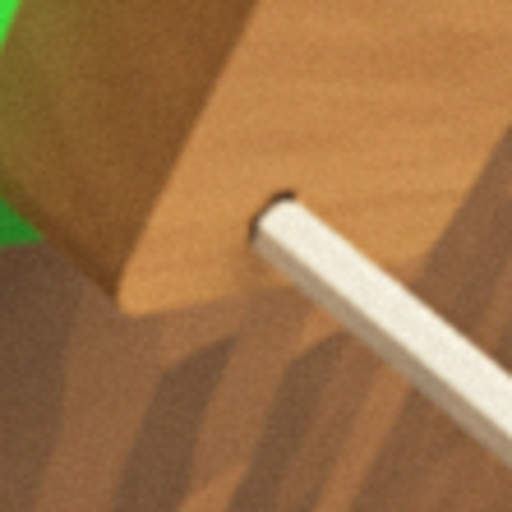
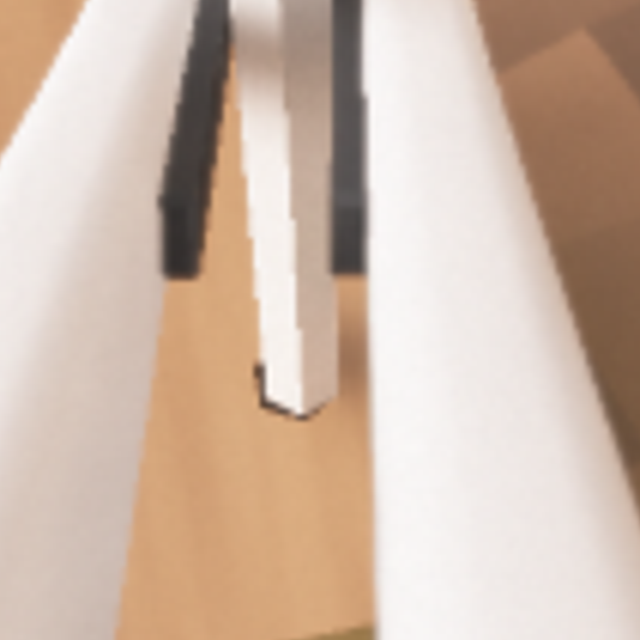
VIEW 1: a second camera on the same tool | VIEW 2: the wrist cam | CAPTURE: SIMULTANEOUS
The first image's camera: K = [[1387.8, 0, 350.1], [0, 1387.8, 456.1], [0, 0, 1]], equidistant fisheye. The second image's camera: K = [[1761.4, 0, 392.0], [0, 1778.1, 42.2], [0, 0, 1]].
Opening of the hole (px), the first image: (272, 216)
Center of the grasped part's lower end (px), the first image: (275, 226)
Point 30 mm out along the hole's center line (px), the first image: (461, 373)
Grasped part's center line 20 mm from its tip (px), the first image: (398, 328)
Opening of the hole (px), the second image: (296, 379)
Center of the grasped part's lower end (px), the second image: (302, 377)
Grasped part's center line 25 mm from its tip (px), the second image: (296, 251)
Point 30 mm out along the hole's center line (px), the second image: (288, 223)
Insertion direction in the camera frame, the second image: [-0.02, 0.57, 0.82]
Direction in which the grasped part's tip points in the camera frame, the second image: [-0.02, 0.56, 0.83]
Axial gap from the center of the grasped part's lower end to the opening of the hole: 1 mm
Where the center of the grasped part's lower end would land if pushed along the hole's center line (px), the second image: (302, 382)
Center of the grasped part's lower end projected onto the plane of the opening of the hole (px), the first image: (267, 220)
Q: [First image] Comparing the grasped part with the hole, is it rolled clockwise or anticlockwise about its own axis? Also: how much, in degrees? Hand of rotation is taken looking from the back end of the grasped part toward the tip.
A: Clockwise, 11 degrees
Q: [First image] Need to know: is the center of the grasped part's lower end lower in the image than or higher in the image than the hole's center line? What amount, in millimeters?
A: Lower, 1 mm
